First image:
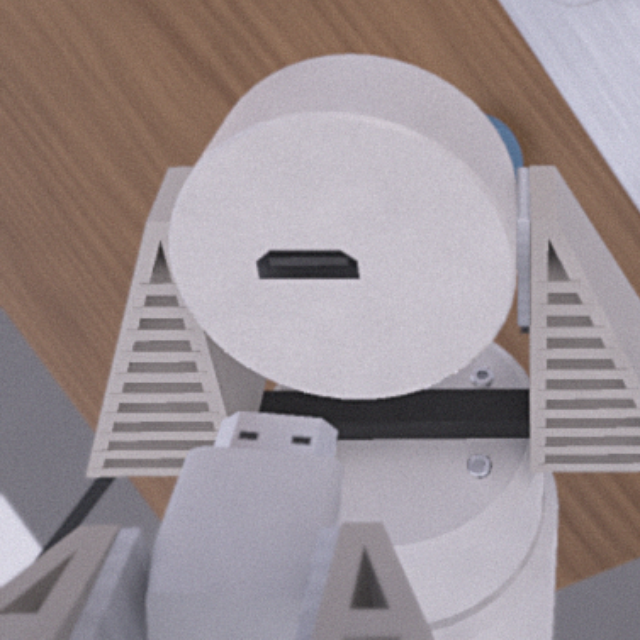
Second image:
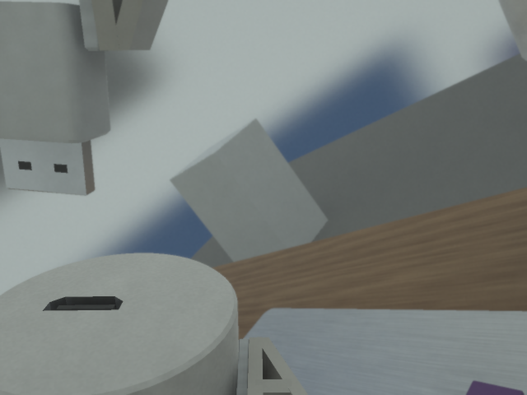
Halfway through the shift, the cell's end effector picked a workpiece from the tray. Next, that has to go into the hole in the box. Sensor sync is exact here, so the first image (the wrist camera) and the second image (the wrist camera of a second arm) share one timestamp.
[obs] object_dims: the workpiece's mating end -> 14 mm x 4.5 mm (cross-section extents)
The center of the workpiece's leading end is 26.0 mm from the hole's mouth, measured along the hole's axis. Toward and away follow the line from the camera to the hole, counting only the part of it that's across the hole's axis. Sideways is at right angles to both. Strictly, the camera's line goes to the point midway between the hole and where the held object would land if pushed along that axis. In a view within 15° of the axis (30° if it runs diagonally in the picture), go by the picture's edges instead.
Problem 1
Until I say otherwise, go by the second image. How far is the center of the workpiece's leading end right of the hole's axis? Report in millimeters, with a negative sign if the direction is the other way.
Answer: -2.2

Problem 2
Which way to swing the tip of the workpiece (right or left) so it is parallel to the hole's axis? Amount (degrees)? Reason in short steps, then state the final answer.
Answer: Tip at [54, 188]
20 mm back along its center line: [39, 62]
If it were straight, that would be at [34, 62]
The difference has a component of 5.1 px right
At about 7.32 px/mm, that's 5.1 / 7.32 = 0.7 mm
Its rear end leans asin(0.7 / 20) = 2° that way, so its tip points left
Answer: right, 2 degrees

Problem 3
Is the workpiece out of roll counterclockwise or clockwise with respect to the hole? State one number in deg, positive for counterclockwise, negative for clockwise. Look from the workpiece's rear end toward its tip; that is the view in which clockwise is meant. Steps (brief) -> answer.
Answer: Across its tip, its midline runs from [16, 185] to [93, 192]
Matched to the hole, that would run from [11, 187] to [97, 189]
So it's rolled about 10° clockwise
Answer: -10

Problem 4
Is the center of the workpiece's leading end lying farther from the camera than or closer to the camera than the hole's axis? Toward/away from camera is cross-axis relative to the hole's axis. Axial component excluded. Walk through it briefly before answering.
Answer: The second image: tip at [54, 188], hole at [85, 303]
The first image: tip at [280, 426], hole at [307, 264]
Let g be the gap along the axis, d the offset away from the second image's camera, and s the offset to the right in the second image
s ≈ -2.2 mm
In the second image it looks 19.4 mm out along the axis: 0.87 g + 0.48 d + 0.01 s = 19.4
In the first image it looks 20.2 mm out along the axis: 0.58 g - 0.55 d - 0.6 s = 20.2
Solving: g = 26.1 mm, d = -6.8 mm
Answer: closer
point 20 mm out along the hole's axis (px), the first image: [276, 351]
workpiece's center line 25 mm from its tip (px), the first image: [236, 598]
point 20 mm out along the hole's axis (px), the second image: [71, 208]
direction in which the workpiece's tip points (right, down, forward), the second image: [-0.03, 0.95, 0.32]
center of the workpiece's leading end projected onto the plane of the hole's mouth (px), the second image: [76, 324]
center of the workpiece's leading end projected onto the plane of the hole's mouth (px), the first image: [319, 304]
